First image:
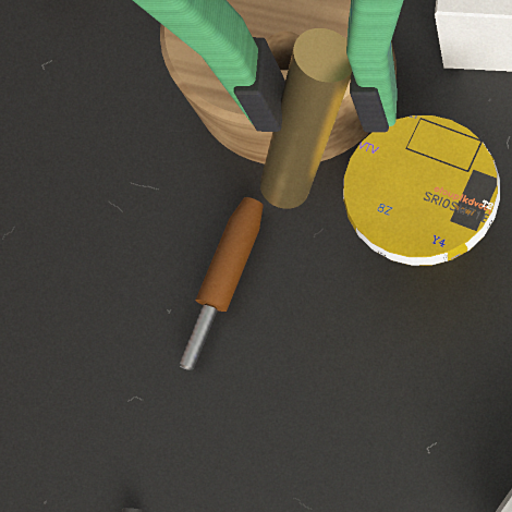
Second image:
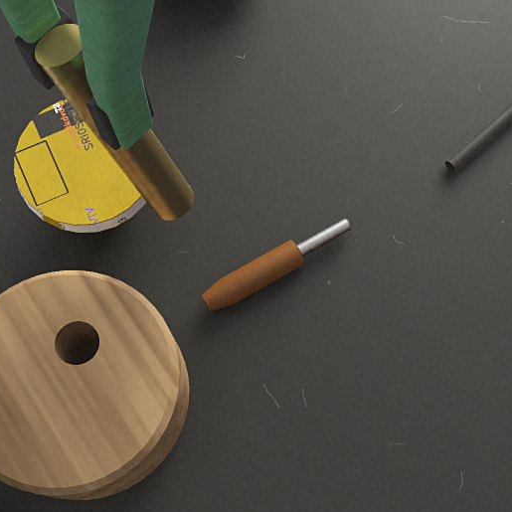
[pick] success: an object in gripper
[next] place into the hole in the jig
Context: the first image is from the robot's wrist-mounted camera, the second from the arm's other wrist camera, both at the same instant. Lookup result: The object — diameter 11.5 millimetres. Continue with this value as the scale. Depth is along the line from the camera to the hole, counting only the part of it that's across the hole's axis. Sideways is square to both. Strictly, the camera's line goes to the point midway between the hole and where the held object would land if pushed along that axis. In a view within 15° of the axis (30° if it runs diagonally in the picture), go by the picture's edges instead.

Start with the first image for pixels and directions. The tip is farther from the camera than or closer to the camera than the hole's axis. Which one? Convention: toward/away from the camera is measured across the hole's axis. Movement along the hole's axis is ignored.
closer
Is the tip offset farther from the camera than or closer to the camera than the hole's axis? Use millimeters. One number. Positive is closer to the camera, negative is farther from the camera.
+40.8
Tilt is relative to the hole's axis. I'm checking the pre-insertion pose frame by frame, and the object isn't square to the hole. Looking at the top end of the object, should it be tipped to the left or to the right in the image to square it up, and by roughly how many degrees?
To the left, about 19.1°
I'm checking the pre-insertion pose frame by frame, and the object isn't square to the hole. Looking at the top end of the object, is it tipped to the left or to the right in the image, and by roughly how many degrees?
To the right, about 19.1°
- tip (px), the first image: (284, 186)
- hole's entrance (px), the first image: (284, 50)
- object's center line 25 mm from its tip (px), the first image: (299, 139)
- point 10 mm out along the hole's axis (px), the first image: (274, 29)
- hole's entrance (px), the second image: (77, 342)
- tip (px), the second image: (173, 201)
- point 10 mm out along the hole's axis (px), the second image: (68, 334)
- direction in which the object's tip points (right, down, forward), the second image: [0.26, 0.46, 0.85]
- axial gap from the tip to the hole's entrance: 10.3 mm
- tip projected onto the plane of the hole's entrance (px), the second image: (178, 215)
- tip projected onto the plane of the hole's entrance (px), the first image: (294, 203)
